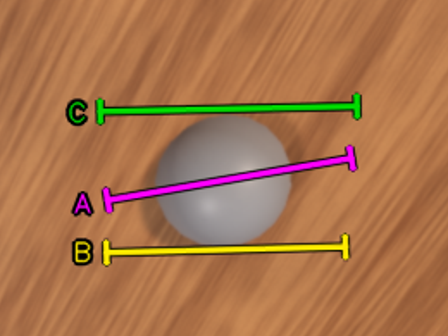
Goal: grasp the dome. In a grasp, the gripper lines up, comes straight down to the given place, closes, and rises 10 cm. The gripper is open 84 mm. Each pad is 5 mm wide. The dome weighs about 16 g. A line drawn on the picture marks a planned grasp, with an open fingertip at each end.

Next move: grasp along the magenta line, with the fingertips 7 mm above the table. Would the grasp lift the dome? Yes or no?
Yes
